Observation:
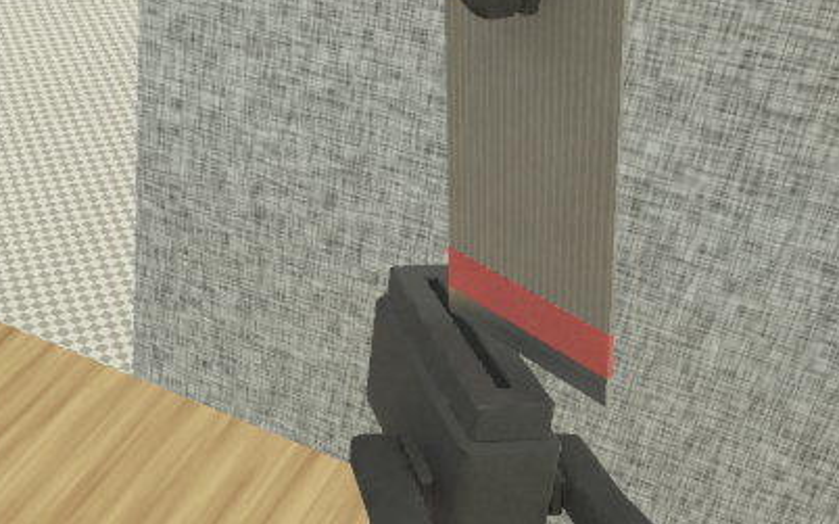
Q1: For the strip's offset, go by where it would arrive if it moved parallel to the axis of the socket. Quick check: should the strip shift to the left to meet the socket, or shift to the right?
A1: It should shift to the left.
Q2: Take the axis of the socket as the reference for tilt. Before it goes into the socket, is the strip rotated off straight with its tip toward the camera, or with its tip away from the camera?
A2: It's rotated with its tip away from the camera.
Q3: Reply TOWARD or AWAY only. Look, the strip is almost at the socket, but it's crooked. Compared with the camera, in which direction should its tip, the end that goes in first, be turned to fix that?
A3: TOWARD
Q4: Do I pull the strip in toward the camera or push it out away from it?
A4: Push it out away from the camera, 7.9 mm.
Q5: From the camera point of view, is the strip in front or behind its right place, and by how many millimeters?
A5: In front, 7.9 mm
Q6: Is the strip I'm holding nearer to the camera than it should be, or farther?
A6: It's nearer than it should be.
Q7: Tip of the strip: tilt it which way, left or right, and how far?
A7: 7° to the left
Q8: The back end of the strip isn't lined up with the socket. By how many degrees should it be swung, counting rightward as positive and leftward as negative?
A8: +7°
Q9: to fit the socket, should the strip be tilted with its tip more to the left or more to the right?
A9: left
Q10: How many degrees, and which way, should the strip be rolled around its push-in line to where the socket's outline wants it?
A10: 20° clockwise.
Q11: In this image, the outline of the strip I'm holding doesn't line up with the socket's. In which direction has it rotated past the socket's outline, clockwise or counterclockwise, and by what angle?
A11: Counterclockwise, 20°.
